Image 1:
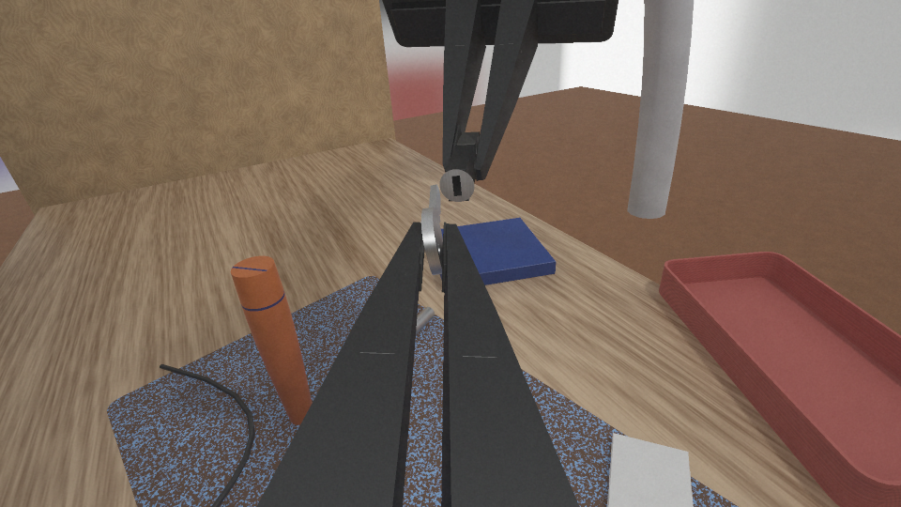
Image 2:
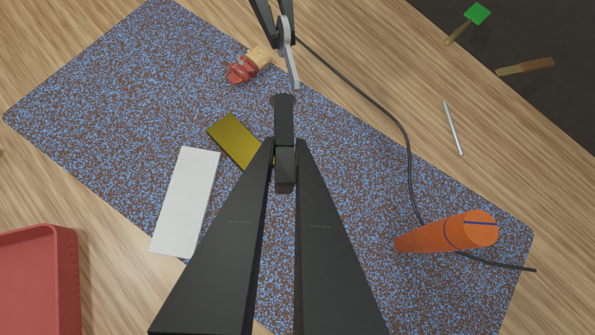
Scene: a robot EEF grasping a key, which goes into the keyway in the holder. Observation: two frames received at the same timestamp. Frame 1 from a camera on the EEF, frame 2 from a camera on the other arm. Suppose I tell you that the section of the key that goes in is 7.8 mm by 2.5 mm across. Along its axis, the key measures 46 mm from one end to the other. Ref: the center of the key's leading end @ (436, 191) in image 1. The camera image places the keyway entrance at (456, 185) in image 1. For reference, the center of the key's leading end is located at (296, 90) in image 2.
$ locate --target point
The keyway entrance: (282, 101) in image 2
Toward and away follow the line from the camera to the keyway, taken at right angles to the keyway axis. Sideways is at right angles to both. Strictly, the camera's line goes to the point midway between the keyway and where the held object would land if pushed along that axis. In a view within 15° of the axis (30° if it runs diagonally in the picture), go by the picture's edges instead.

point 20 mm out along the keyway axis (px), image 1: (448, 209)
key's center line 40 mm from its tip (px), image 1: (433, 247)
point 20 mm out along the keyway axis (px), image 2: (282, 69)
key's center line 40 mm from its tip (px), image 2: (281, 31)
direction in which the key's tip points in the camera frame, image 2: [0.21, 0.91, -0.36]
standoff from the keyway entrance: 6.3 mm
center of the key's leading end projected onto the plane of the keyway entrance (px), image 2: (297, 100)
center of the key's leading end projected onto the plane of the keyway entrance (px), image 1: (439, 184)
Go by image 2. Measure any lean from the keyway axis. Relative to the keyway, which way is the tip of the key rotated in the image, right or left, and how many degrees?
Right, 10.2 degrees
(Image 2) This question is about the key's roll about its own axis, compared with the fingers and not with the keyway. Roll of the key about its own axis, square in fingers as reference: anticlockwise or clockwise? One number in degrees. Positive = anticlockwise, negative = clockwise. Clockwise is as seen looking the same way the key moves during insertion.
+13.9
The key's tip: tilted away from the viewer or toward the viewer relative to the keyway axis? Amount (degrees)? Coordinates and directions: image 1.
away, 4.1 deg
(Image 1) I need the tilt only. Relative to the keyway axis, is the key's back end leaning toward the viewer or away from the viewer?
toward
